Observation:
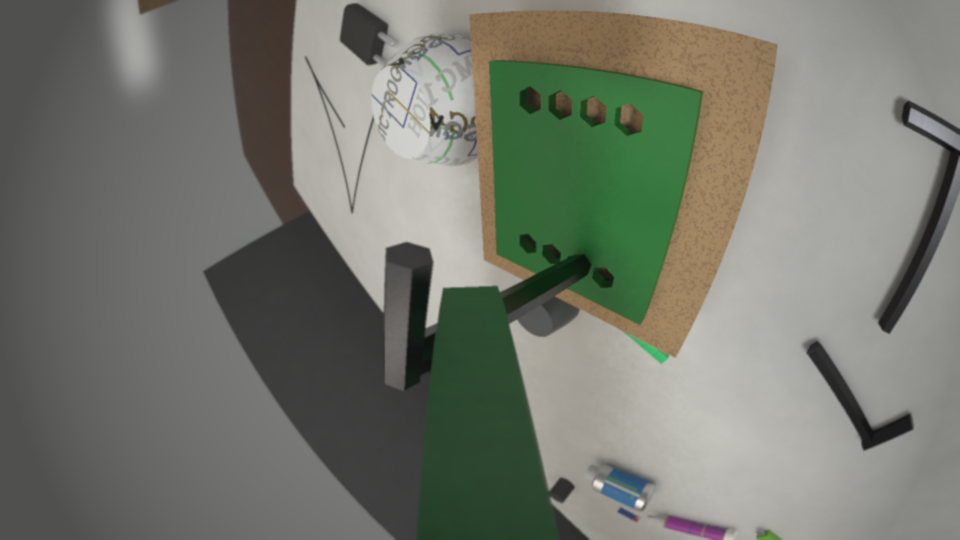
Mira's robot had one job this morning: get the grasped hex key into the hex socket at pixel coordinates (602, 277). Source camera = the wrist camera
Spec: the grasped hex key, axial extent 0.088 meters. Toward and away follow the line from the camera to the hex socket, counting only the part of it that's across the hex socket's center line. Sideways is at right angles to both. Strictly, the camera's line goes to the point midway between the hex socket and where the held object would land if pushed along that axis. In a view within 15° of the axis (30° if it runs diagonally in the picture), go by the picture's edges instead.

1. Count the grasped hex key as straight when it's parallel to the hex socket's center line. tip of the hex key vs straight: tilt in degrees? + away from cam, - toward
+11°
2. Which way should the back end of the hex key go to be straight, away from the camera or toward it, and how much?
Away from the camera, 11 degrees.
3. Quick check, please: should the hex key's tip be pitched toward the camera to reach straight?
Yes
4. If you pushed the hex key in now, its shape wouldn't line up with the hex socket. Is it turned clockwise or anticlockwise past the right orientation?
It's turned clockwise past it.
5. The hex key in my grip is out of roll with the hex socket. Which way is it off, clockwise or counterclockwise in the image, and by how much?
Clockwise, by 6°.
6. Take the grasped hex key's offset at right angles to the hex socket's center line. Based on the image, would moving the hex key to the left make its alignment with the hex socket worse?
Yes
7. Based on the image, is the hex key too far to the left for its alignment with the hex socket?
Yes
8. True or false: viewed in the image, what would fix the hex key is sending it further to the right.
True
